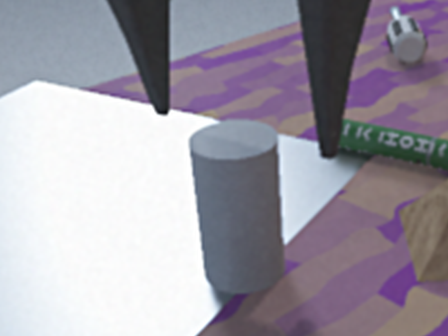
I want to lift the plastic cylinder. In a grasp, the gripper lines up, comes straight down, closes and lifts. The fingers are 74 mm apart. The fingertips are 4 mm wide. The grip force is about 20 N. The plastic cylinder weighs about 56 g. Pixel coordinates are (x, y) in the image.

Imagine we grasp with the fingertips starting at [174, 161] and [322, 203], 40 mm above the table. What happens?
It's held firmly, and lifts cleanly.
